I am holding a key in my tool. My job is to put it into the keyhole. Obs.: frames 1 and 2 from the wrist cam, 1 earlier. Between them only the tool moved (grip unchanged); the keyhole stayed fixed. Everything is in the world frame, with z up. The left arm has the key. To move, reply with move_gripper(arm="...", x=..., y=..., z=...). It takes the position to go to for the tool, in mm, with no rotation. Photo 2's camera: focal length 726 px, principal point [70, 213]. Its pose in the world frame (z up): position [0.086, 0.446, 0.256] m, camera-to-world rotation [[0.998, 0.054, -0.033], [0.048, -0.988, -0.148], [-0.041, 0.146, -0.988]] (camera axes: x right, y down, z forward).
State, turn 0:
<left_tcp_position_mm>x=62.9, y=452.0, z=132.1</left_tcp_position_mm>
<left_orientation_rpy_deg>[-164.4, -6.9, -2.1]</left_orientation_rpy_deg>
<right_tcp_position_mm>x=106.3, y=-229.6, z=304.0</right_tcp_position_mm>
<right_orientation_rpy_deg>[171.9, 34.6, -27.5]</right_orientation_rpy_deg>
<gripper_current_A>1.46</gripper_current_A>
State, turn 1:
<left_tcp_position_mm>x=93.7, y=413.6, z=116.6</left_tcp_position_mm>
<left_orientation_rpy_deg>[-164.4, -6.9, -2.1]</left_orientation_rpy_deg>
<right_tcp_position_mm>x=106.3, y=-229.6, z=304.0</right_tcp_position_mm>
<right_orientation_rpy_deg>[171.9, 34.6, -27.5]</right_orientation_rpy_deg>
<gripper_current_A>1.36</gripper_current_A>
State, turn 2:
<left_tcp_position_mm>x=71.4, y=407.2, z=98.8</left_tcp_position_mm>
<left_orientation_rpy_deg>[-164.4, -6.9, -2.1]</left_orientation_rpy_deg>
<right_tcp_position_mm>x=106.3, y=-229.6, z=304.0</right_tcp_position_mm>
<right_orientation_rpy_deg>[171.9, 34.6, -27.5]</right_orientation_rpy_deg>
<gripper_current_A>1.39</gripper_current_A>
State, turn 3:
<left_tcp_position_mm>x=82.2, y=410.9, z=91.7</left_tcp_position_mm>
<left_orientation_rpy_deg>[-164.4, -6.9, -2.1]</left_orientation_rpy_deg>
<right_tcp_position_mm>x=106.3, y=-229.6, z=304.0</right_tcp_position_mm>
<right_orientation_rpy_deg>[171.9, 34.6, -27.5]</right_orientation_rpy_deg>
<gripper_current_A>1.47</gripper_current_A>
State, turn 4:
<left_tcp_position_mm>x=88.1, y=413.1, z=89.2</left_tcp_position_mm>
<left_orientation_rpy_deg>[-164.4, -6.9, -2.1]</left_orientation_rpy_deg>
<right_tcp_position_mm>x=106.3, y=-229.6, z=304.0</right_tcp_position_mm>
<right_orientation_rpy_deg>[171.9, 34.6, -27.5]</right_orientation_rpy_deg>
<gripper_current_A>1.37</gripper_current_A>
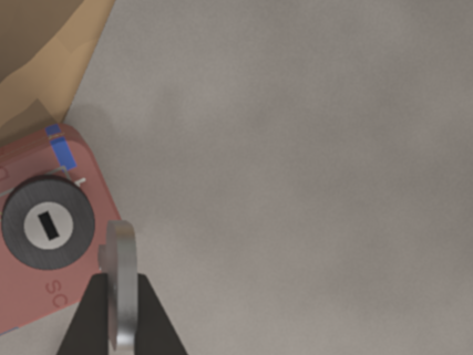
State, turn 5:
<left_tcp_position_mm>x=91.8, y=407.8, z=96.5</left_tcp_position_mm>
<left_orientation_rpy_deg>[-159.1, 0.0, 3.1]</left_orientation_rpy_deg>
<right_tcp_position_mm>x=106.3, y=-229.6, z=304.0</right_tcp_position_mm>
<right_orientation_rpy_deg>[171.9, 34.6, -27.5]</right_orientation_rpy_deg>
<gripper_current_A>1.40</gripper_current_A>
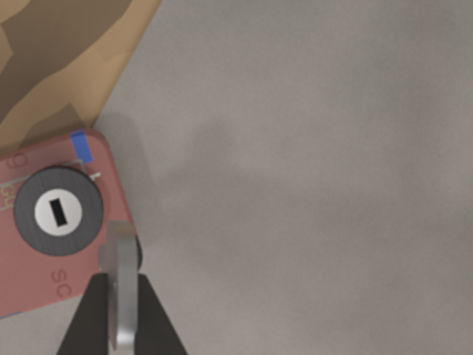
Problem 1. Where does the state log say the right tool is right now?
x=106.3, y=-229.6, z=304.0

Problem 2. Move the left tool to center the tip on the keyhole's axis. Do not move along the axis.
move_gripper(arm="left", x=78.1, y=416.0, z=96.5)
